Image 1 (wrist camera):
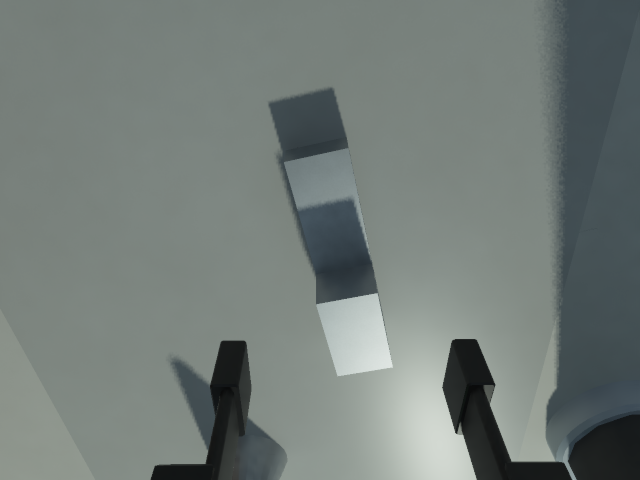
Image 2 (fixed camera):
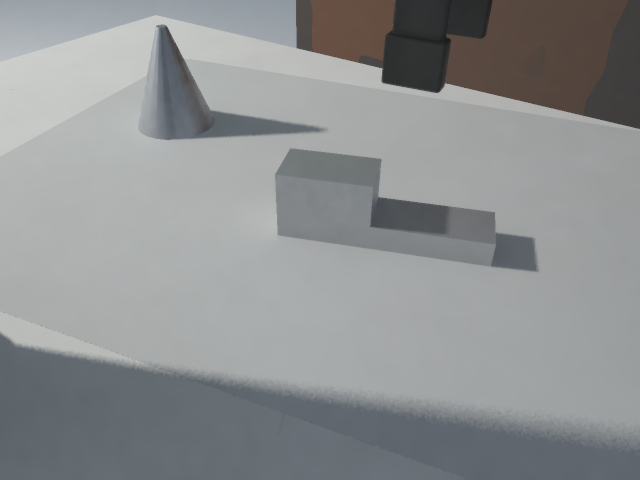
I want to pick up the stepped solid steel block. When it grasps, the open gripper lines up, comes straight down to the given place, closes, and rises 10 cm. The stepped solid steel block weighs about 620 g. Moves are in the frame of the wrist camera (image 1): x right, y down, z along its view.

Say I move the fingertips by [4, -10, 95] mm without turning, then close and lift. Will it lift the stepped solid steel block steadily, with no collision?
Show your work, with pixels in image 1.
Open fingertips: [284, 297] and [404, 297]
Their height above the table: 13 mm
Way in: clear.
The fingers overlap it by 25 mm from their tips.
Width at the pads: 32 mm
Once gripped, the pads press on it head-on.
Weight: about 620 g
Center of mass: [346, 280], 13 mm horizontally from the middle of where it's gripped
The pads can hold that.
Answer: Yes

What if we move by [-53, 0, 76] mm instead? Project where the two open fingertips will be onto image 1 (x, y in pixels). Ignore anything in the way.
[164, 323] and [295, 322]

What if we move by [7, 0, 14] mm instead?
[276, 354] and [456, 353]

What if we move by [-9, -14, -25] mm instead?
[200, 339] and [437, 337]

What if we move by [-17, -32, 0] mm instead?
[197, 267] and [394, 266]

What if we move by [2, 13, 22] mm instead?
[264, 383] and [435, 382]

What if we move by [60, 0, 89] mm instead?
[391, 319] and [515, 318]

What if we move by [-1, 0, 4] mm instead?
[247, 362] and [439, 361]

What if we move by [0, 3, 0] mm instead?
[249, 374] and [446, 372]
